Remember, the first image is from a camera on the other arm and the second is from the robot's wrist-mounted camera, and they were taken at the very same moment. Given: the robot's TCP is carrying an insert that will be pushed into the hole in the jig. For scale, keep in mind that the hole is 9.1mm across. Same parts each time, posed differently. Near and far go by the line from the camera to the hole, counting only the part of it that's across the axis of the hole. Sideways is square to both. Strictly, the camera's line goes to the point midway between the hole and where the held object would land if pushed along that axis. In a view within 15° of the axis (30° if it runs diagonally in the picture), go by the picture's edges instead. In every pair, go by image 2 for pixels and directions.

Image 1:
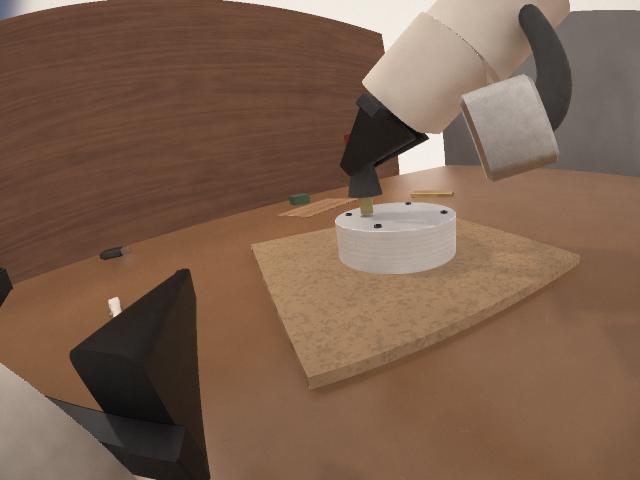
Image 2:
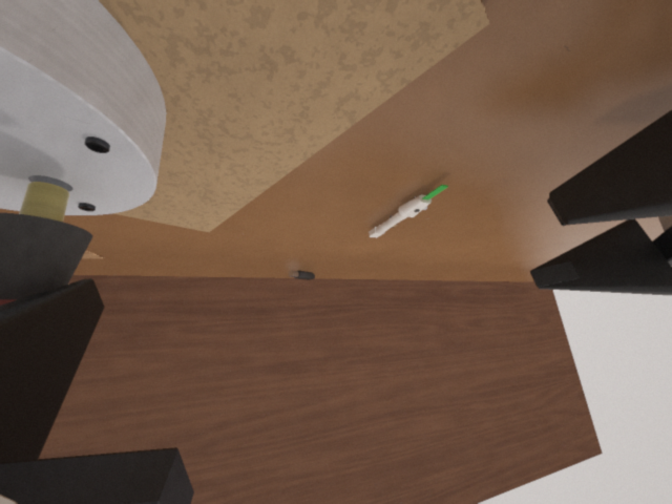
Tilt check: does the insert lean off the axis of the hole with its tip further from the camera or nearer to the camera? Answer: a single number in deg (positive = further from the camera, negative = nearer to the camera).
0
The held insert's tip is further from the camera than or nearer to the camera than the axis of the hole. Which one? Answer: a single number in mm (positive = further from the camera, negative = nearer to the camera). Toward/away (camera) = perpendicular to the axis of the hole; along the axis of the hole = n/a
-0.3

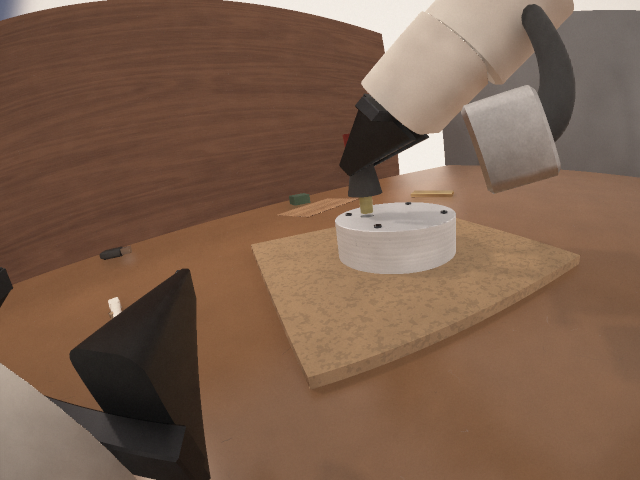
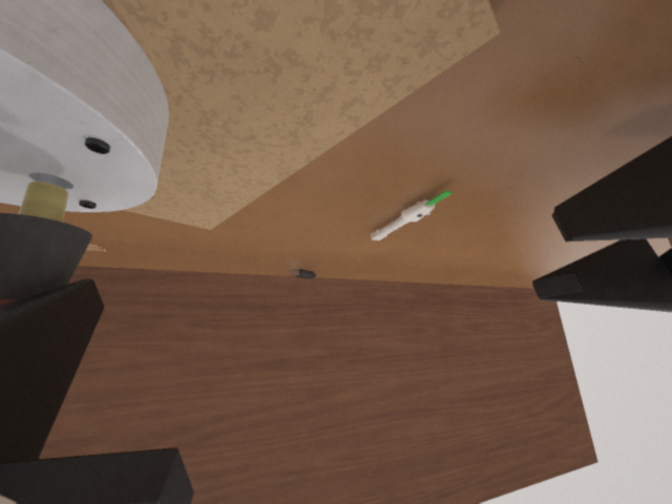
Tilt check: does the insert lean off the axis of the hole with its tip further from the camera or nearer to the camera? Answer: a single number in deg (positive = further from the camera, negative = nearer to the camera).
2
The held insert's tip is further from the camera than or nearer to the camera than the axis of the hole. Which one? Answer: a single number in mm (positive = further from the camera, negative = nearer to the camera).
0.0
